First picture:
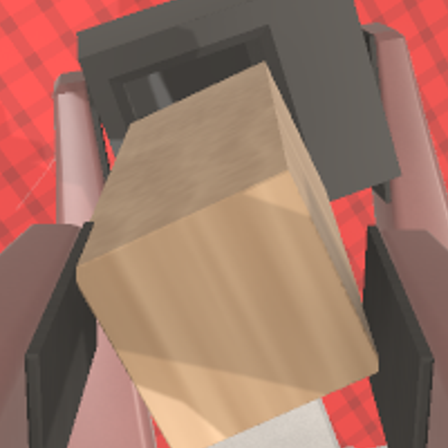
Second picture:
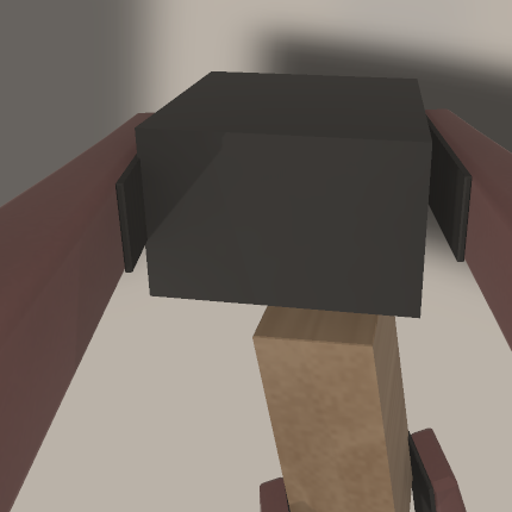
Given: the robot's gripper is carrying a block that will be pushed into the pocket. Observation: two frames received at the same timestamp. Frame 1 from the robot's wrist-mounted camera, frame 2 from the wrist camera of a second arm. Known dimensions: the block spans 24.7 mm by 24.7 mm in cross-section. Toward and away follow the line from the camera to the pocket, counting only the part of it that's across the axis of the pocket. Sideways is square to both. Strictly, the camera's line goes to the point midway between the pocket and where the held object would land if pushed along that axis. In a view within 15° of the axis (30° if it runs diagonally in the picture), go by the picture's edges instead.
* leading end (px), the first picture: (229, 157)
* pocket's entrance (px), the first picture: (215, 129)
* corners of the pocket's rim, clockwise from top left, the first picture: (123, 86), (261, 38), (302, 169), (171, 216)
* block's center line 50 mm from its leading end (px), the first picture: (230, 263)
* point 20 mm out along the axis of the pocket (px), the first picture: (232, 158)
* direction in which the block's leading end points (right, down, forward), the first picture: [-0.05, -0.28, 0.96]
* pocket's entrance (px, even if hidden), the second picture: (327, 245)
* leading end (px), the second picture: (325, 297)
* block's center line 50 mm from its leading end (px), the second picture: (352, 465)
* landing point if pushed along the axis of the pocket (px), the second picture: (325, 251)
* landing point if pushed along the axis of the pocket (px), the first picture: (220, 140)
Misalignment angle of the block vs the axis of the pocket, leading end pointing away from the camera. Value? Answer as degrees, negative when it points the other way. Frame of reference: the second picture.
-2
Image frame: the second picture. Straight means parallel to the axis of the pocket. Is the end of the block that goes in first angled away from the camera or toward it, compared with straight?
toward
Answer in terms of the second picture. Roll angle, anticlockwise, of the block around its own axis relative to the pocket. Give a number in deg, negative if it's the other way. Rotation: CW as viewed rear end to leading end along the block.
8
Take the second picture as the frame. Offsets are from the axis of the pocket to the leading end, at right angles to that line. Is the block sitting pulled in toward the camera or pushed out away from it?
Pulled in toward the camera, 2 mm.
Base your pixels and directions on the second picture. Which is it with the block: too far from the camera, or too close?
Too close to the camera, 2 mm.
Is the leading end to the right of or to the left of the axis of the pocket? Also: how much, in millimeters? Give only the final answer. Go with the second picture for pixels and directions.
0 mm
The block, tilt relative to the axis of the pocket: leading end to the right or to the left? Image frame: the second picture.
left
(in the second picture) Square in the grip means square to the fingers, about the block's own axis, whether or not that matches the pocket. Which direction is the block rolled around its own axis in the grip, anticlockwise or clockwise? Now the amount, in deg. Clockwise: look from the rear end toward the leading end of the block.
anticlockwise, 27°
